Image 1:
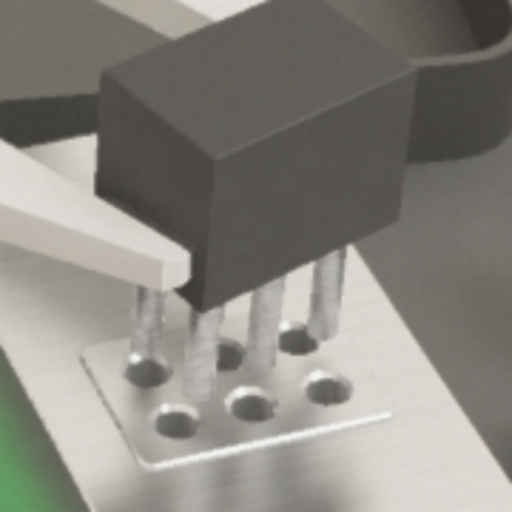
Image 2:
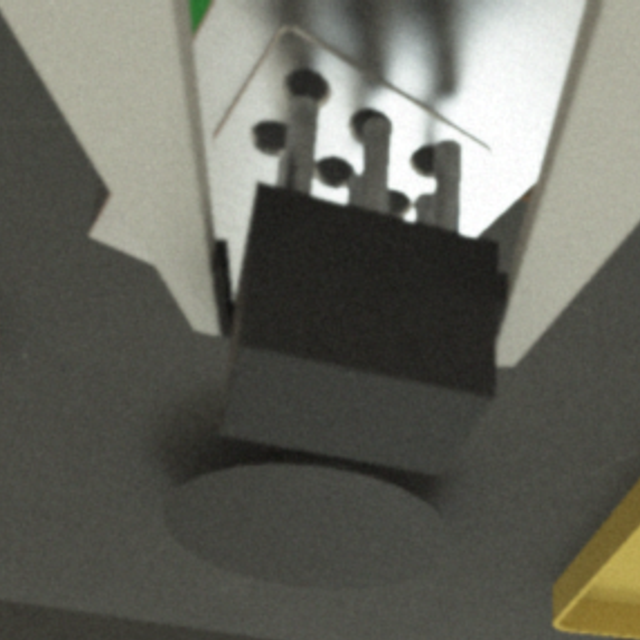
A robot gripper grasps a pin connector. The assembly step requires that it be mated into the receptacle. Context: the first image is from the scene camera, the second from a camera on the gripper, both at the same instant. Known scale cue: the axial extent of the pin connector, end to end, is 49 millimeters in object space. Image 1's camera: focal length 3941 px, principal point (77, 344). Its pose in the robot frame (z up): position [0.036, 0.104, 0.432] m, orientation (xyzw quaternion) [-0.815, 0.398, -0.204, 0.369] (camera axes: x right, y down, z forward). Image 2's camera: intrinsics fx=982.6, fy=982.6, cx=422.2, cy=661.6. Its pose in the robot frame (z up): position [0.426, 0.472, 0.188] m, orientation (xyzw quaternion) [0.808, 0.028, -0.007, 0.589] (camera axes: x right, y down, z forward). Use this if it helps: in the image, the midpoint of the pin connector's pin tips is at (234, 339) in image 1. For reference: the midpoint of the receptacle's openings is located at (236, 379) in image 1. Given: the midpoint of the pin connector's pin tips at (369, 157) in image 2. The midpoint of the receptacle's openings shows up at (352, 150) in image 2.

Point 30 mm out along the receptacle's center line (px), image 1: (250, 220)
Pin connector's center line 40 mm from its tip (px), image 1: (254, 122)
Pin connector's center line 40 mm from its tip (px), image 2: (355, 364)
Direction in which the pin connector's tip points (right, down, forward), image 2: [0.04, -0.95, 0.30]
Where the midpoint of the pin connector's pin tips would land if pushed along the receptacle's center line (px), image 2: (371, 137)
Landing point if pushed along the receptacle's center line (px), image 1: (232, 360)
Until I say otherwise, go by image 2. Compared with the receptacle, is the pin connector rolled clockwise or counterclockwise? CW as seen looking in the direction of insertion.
Counterclockwise
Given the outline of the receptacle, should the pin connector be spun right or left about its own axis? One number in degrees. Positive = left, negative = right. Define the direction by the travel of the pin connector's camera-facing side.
-18
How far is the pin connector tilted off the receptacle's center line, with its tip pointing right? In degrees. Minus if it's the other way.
0
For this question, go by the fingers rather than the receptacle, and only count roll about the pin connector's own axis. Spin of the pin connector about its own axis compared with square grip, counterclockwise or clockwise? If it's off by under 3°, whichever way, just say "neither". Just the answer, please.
Clockwise
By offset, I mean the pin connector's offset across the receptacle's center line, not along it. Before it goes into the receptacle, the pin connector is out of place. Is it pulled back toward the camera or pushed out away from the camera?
Pulled back
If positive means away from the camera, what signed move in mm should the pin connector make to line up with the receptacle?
+3 mm
